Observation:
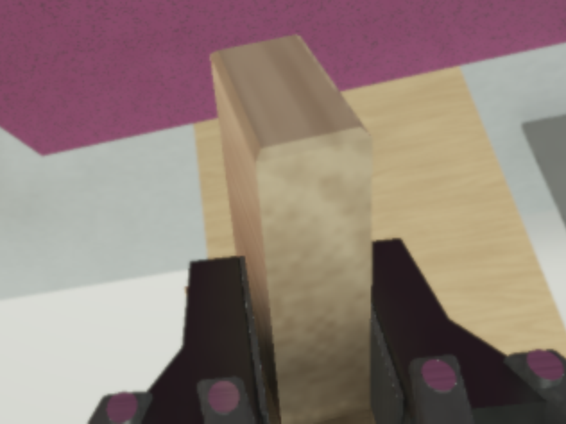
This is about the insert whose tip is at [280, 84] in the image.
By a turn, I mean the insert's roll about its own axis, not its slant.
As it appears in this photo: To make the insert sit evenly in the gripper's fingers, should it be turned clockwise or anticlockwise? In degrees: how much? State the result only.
Clockwise, 8°
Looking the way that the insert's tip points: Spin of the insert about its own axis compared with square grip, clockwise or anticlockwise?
Clockwise
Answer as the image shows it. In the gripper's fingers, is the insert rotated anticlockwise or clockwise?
Anticlockwise
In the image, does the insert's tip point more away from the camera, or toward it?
Toward
